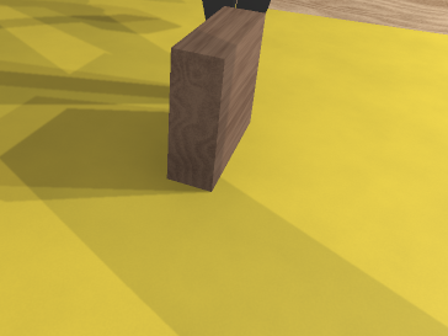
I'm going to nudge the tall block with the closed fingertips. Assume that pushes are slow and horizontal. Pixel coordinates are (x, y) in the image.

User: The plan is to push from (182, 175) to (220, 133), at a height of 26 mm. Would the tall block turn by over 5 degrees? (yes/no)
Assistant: yes
